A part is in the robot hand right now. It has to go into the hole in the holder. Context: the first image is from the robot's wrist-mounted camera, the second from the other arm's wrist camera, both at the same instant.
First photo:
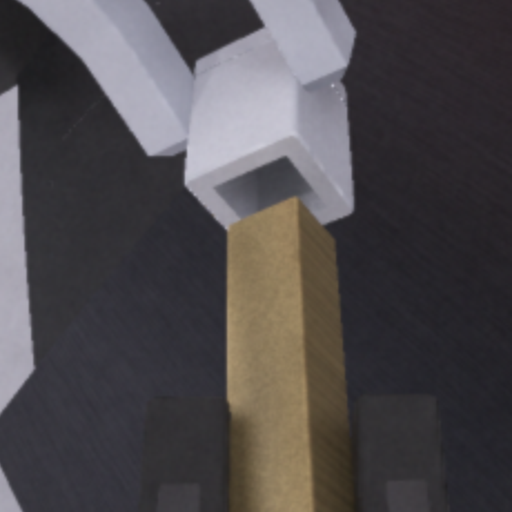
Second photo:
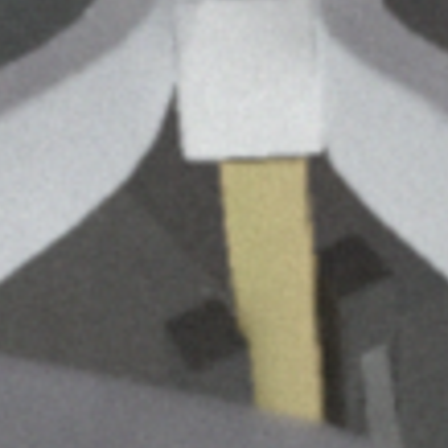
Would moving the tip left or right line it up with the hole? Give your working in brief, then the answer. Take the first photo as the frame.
Tip at (281, 234), hole at (270, 197)
Gap along the axis ≈ 4.8 mm
Pushed straight in, it lands at (281, 206)
Its miss has a component of 11.1 px right
Scale that way ≈ 7.97 px/mm
Offset = 11.1 / 7.97 = 1.4 mm
Answer: Left

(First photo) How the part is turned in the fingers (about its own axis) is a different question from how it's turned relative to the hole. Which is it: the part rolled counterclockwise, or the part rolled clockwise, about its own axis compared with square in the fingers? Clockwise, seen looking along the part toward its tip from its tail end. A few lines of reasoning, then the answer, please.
Across its tip, its midline runs from (247, 248) to (317, 219)
Square in the fingers, that would run from (241, 235) to (322, 233)
So it's rolled about 30° counterclockwise
Answer: Counterclockwise

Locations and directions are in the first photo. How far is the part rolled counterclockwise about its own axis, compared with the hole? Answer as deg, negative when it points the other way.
1

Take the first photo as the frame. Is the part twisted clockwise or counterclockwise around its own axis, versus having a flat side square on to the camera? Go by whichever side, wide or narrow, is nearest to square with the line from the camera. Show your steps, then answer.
Across its tip, its midline runs from (247, 248) to (317, 219)
Square to the camera, that would run from (241, 236) to (322, 232)
So it's rolled about 29° counterclockwise
Answer: Counterclockwise

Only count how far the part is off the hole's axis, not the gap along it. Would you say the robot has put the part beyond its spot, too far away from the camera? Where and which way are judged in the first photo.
Yes

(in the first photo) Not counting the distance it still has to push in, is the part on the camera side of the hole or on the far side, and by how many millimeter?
On the far side, 1.7 mm.

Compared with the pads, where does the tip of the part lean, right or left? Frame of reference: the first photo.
Left

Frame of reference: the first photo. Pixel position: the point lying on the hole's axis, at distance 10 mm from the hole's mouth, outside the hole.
(270, 256)

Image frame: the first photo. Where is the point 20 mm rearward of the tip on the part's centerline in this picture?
(286, 368)

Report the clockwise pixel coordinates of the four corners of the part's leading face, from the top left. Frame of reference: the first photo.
(225, 226), (296, 195), (336, 242), (268, 269)

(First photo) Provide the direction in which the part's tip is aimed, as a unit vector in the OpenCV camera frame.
[-0.07, -0.89, 0.44]

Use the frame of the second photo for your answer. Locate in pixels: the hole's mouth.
(256, 114)

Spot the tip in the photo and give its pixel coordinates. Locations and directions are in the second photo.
(263, 135)

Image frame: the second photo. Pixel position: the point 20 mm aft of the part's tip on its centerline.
(273, 258)

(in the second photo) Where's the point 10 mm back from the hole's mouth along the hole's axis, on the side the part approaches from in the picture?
(262, 181)

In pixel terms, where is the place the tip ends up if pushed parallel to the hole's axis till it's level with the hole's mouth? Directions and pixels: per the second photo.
(260, 103)

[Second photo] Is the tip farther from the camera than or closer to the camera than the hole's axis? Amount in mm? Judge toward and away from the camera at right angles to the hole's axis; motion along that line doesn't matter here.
2.1 mm farther

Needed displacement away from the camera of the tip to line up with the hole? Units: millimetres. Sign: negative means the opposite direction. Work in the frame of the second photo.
-2.1
